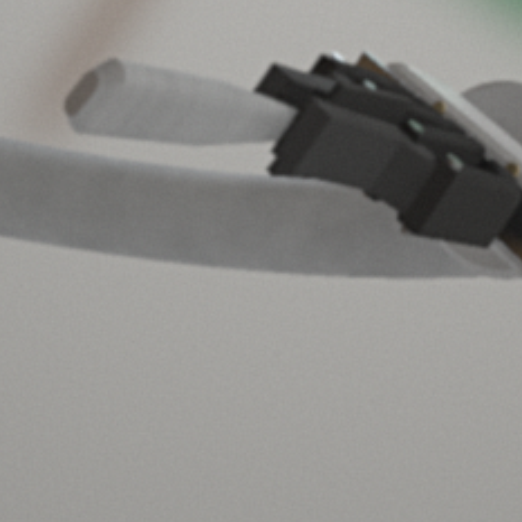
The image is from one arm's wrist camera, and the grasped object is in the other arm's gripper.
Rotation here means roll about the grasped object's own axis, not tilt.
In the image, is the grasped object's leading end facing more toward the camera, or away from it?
toward

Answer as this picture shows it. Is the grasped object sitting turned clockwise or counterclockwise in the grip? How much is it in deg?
clockwise, 7 degrees
